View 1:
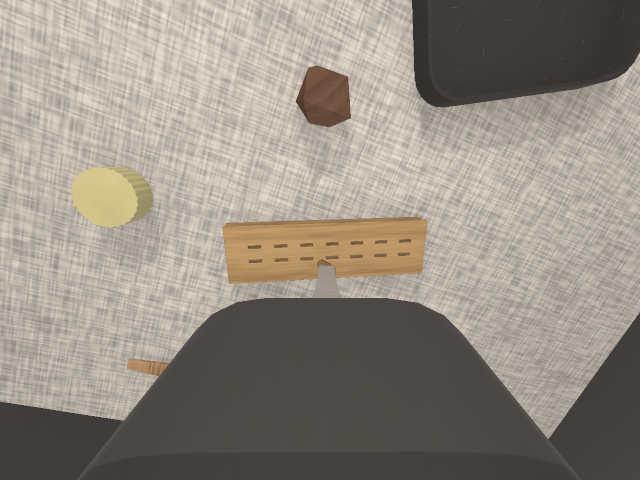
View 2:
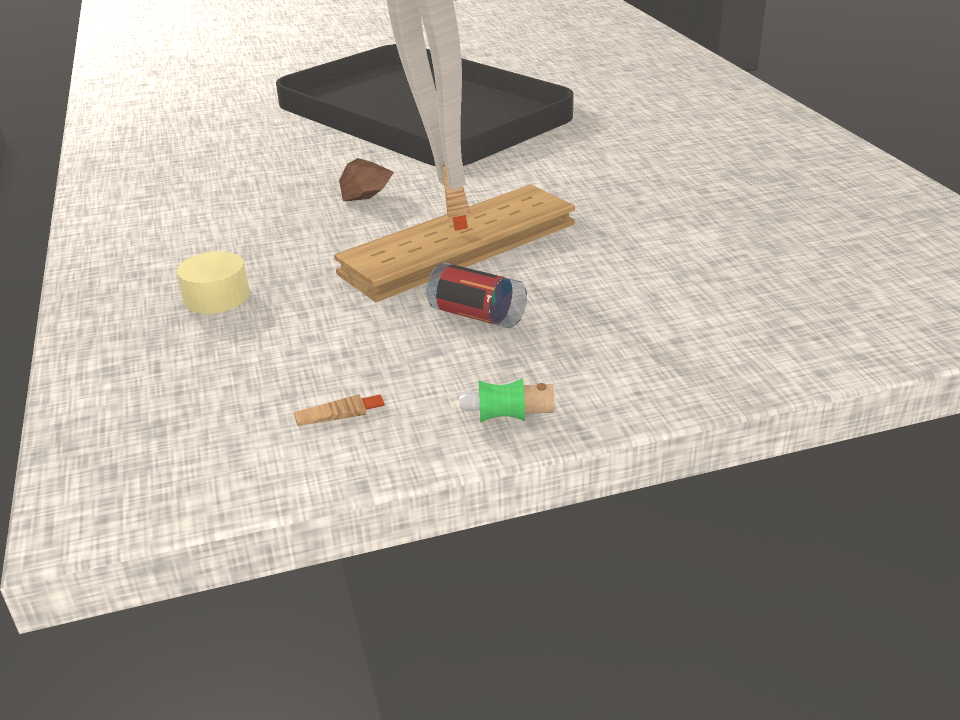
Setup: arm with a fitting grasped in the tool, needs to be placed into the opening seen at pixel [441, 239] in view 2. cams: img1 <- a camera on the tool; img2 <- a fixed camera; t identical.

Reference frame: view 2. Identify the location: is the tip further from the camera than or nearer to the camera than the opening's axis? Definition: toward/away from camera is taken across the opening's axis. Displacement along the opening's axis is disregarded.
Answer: Further
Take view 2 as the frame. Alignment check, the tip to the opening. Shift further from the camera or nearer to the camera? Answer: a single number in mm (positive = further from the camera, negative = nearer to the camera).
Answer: -6
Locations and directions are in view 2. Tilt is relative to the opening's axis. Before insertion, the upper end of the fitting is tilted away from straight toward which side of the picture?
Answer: Left
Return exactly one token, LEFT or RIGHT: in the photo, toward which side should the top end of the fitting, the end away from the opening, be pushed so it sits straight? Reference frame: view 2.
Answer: RIGHT
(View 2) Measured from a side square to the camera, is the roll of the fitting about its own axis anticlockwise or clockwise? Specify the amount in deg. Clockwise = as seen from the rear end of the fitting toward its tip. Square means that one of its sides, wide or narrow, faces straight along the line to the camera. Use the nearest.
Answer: Hard to tell from this view: somewhere between 1° clockwise and 34° anticlockwise. I'd look again from closer, or from another side.
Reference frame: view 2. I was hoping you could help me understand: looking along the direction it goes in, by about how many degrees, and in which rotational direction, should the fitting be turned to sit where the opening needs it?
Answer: 28° counterclockwise
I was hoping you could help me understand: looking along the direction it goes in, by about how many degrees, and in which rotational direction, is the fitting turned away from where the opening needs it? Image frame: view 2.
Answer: 28° clockwise
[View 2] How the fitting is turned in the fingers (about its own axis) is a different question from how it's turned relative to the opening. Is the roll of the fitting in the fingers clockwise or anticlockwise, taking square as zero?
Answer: Clockwise
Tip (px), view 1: (325, 262)
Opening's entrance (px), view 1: (307, 259)
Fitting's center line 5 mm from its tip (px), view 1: (326, 264)
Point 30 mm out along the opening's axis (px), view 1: (310, 275)
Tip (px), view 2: (461, 229)
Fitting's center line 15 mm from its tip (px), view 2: (457, 206)
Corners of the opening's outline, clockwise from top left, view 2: (433, 241), (446, 236), (448, 238), (436, 242)
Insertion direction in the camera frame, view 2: [0.03, 0.83, 0.56]
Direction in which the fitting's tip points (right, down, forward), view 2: [0.14, 0.81, 0.56]
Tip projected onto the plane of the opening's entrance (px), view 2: (461, 233)
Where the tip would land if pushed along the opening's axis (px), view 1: (325, 260)
